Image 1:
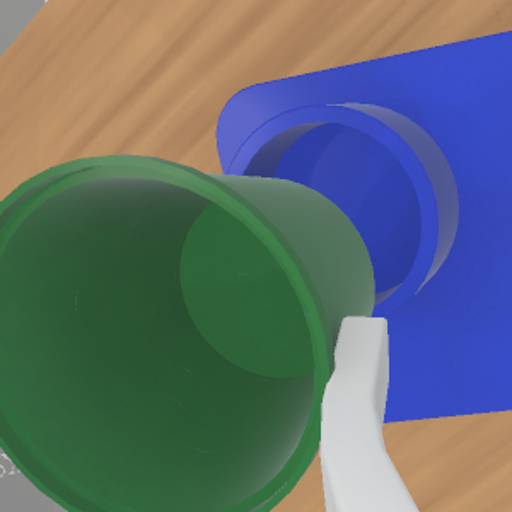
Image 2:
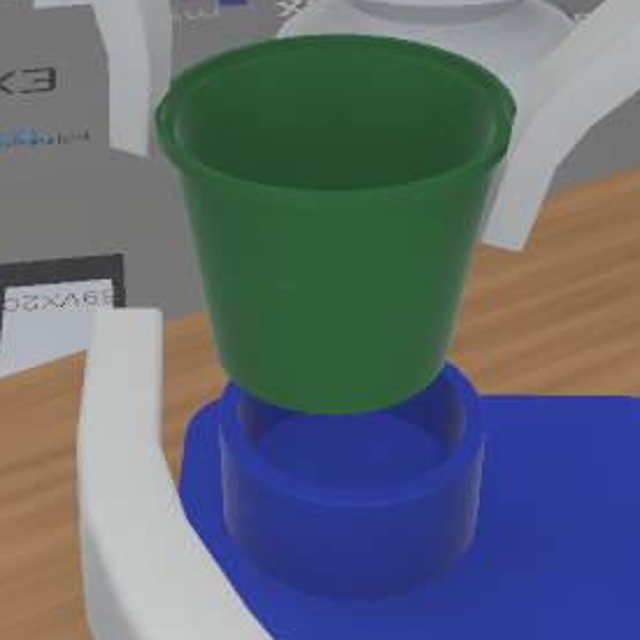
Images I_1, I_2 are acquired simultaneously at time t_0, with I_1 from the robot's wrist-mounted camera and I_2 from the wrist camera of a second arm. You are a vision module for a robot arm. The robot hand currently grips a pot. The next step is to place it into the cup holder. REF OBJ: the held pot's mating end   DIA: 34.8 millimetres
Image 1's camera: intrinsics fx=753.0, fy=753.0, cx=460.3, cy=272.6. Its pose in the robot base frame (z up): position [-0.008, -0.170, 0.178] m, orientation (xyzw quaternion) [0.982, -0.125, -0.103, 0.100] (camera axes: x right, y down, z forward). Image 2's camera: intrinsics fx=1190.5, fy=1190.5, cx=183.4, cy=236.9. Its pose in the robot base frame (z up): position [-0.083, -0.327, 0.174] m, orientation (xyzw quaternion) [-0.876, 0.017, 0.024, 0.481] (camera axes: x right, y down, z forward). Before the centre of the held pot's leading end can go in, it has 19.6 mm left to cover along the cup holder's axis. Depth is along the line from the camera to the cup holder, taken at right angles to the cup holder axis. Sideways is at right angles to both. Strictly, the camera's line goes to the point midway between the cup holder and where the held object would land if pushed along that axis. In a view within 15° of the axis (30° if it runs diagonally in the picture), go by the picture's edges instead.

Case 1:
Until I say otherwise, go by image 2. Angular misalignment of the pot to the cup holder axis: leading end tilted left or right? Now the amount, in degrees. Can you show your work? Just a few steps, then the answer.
Leading end at (330,338)
30 mm back along its center line: (331,162)
If it were straight, that would be at (331,162)
The difference has a component of 0.0 px right
At about 7.38 px/mm, that's 0.0 / 7.38 = 0.0 mm
Its rear end leans asin(0.0 / 30) = 0° that way
Answer: 0 degrees

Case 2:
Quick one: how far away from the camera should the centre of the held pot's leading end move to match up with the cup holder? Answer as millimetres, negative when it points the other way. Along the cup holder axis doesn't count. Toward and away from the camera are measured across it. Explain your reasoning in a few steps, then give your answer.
Image 2: leading end at (330,338), cup holder at (350,408)
Image 1: leading end at (274,282), cup holder at (326,221)
Let g be the gap along the axis, d the offset away from image 2's camera, and s the offset to the right in image 2
s ≈ -3.3 mm
In image 2 it looks 10.4 mm out along the axis: 0.76 g + 0.65 d + 0.01 s = 10.4
In image 1 it looks 5.6 mm across the axis (down is positive): -0.96 d + 0.27 s = 5.6
Solving: g = 19.5 mm, d = -6.8 mm
Answer: 6.8

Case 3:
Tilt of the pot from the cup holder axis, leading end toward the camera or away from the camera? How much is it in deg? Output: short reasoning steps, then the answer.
If it were straight, the pot would be seen about 53° from end-on
It's seen about 53° from end-on
Its rear end leans 53 - 53 = 0°
Answer: 0 degrees
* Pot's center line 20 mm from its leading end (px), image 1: (214,315)
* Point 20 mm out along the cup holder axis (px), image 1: (283,240)
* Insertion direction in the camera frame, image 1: [0.18, -0.22, 0.96]
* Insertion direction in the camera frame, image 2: [0.06, 0.84, 0.54]
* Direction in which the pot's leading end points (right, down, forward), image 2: [0.06, 0.84, 0.54]
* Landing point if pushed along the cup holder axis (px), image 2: (329,436)
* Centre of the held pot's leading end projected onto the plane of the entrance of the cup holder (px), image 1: (316,258)
